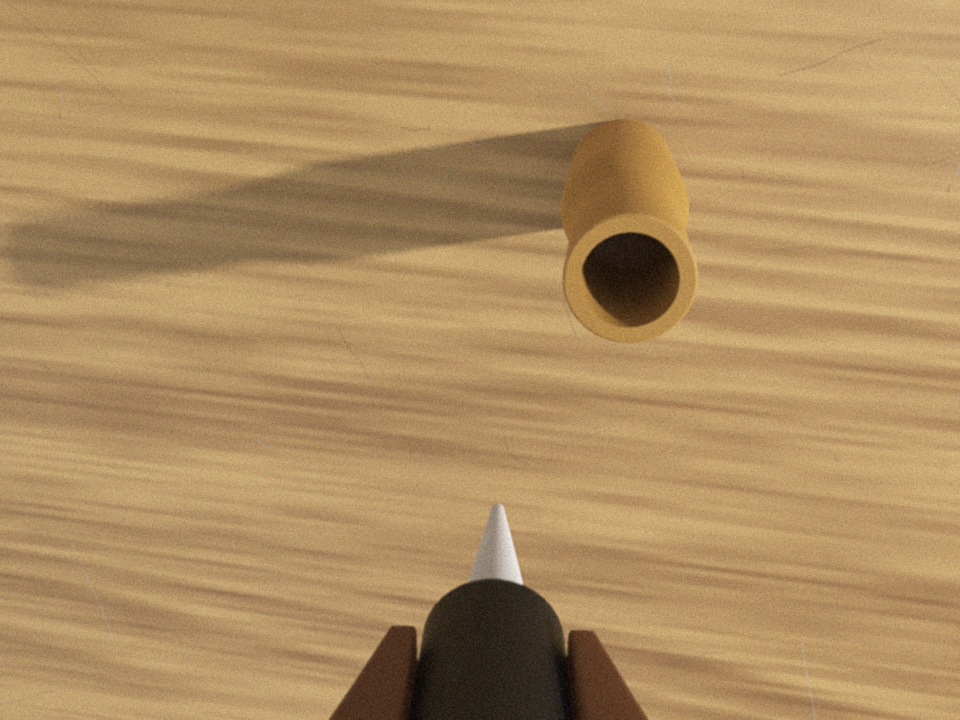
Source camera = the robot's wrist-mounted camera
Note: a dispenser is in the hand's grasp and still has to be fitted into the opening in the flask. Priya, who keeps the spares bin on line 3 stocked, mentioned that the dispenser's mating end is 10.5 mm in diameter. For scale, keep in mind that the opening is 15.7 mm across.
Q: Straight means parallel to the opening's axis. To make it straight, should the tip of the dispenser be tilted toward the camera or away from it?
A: The tip should be tilted 5° toward the camera.

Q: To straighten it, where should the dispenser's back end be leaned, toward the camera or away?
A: It should be leaned away from the camera.

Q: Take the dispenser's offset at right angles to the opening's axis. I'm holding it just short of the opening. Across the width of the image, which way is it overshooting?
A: To the left.

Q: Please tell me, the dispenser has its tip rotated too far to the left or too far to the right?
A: Too far to the left.

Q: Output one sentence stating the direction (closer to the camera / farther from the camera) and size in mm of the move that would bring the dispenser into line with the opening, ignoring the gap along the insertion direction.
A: Move it 38 mm closer to the camera.

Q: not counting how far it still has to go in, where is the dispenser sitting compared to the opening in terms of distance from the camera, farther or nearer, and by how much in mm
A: farther, 38 mm

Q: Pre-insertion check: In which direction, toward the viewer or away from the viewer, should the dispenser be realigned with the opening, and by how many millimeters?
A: Toward the viewer, 38 mm
